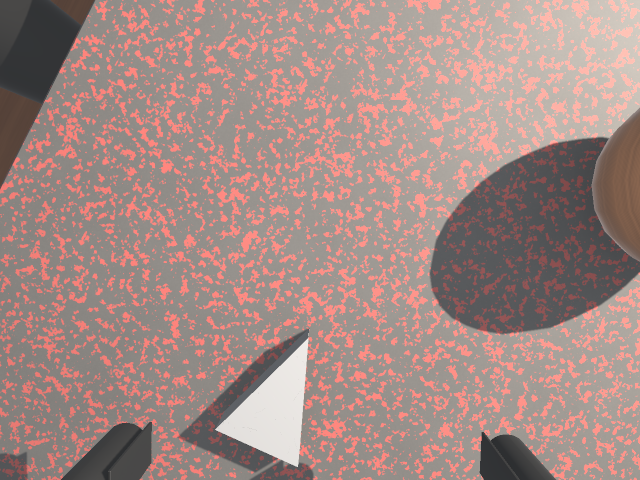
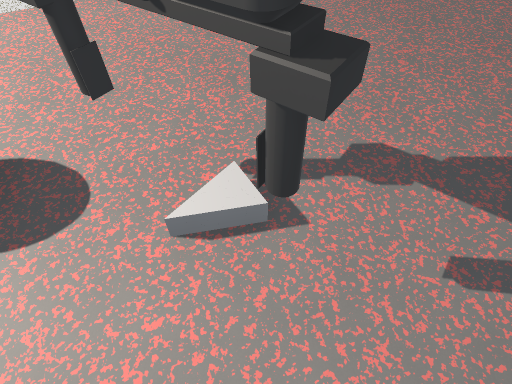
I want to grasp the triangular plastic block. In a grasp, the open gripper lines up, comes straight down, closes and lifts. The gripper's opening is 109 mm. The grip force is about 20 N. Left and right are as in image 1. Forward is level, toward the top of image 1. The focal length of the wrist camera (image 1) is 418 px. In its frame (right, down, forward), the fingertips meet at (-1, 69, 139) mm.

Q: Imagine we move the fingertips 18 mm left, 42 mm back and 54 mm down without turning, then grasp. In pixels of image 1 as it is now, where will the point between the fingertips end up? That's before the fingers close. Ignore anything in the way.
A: (278, 471)

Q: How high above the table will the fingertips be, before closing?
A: 5 mm

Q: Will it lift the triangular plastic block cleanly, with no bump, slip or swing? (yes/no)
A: no

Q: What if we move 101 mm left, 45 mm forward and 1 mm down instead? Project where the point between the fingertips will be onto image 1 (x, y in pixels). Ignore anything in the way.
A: (10, 313)

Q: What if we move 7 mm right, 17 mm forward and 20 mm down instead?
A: (334, 374)
